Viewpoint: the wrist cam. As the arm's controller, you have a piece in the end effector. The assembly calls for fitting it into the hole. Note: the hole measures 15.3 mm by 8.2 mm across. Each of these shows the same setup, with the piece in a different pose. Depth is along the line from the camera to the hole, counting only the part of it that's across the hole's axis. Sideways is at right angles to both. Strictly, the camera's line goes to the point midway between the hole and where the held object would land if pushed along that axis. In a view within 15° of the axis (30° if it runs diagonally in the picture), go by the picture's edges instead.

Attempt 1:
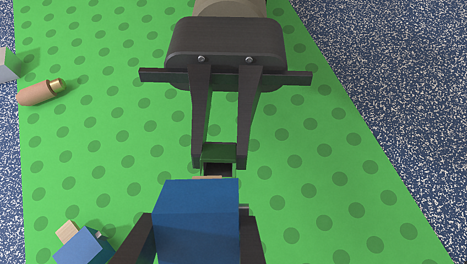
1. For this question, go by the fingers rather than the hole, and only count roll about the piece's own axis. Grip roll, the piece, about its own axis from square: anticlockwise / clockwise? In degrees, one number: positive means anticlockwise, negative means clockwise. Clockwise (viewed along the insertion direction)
3

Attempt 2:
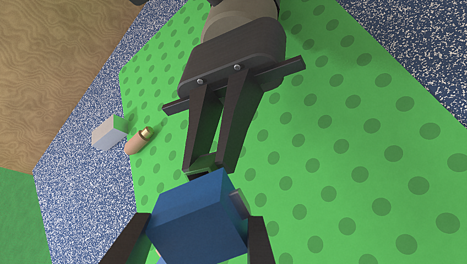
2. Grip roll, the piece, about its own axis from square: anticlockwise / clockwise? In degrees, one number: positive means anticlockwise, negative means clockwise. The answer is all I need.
27
